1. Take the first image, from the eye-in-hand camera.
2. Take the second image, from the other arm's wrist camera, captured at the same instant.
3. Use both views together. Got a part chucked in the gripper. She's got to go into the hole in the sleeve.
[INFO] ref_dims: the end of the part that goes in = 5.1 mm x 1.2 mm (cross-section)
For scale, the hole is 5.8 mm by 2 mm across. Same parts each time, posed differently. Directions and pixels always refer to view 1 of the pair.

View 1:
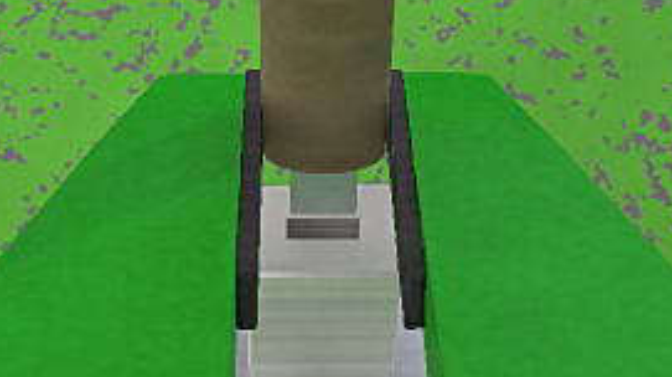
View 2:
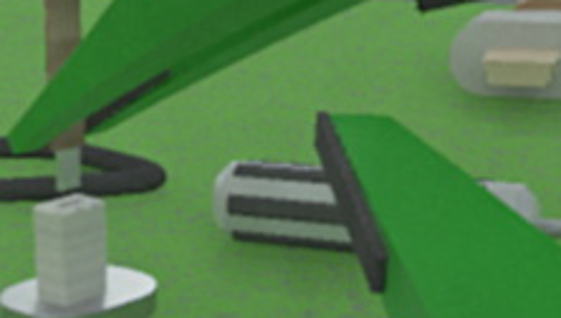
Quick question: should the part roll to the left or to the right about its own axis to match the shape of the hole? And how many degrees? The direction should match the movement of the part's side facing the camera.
0 deg
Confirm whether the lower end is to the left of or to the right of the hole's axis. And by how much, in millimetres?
0.0 mm
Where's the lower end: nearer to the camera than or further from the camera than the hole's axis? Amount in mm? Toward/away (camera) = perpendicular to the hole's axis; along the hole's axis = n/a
0.0 mm
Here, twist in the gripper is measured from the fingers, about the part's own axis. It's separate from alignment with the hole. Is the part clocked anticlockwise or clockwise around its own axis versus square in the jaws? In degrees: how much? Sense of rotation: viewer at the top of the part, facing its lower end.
0 deg
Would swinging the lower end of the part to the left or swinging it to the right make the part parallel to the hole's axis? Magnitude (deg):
0 deg

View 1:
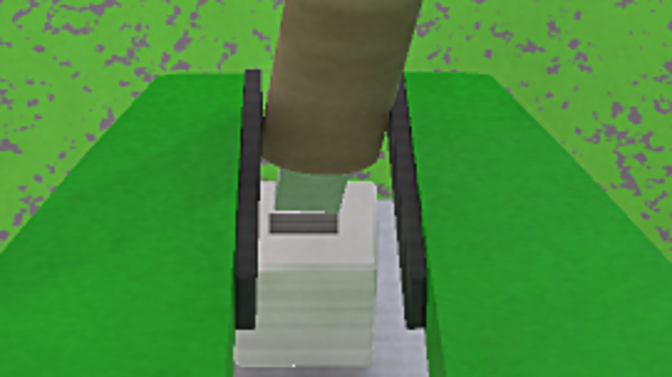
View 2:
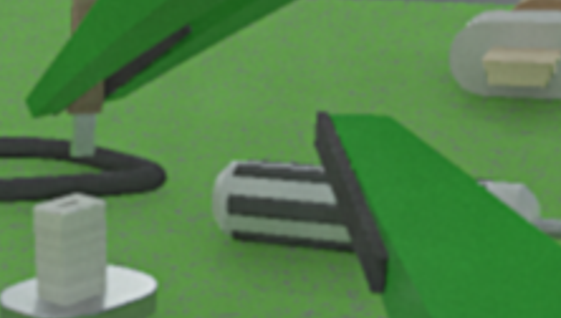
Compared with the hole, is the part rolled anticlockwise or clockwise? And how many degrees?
0 deg
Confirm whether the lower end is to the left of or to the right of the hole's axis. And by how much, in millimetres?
0.2 mm right
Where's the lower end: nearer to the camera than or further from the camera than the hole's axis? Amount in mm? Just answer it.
4.1 mm nearer
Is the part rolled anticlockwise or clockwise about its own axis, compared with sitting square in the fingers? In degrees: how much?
0 deg
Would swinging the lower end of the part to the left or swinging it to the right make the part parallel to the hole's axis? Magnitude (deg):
6 deg right
